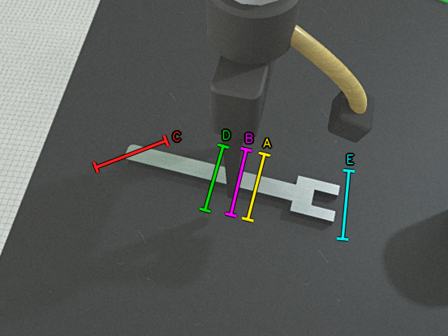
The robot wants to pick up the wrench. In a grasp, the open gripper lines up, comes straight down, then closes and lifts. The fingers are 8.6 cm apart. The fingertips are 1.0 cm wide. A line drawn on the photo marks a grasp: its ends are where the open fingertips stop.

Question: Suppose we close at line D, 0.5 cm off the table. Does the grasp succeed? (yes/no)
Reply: yes
